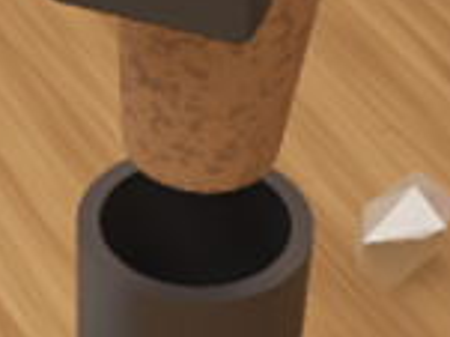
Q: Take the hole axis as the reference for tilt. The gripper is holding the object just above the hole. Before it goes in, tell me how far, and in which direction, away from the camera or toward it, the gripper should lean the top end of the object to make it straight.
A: 3 degrees, away from the camera

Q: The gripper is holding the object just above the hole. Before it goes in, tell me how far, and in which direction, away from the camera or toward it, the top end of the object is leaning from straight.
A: 3 degrees, toward the camera

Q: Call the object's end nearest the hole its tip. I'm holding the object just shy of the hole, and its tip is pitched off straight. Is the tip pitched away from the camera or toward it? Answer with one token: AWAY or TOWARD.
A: AWAY

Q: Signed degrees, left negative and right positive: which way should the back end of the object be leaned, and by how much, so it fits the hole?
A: -2°

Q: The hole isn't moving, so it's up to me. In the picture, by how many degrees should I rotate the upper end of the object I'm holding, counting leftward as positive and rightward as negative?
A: 2°

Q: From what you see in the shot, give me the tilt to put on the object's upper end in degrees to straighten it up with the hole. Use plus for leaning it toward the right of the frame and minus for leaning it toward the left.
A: -2°
